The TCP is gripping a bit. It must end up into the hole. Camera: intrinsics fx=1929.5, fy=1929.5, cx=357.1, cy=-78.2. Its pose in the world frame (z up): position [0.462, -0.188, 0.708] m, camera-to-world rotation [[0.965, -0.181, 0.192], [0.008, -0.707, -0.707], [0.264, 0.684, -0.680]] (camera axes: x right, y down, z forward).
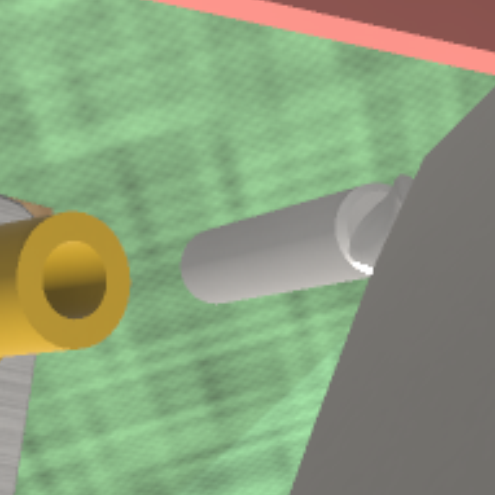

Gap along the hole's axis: 22.2 mm

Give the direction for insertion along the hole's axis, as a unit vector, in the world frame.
[-0.55, -0.66, -0.51]
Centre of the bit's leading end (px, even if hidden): (213,266)
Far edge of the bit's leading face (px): (241,262)

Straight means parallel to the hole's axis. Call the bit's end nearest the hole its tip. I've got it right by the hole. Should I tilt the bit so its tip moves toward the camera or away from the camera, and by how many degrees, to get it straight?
Tip toward the camera, 20°

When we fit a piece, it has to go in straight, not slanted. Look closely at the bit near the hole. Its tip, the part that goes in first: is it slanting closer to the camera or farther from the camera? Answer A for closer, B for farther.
B
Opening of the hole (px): (74,279)
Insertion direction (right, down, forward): [-0.67, 0.21, 0.71]
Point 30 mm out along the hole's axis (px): (269,251)
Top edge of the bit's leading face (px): (209,237)
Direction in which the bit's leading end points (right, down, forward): [-0.38, 0.23, 0.89]
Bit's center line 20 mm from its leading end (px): (291,248)
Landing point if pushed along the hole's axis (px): (74,286)
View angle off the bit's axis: 19 degrees

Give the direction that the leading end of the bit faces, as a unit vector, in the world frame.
[-0.24, -0.80, -0.55]
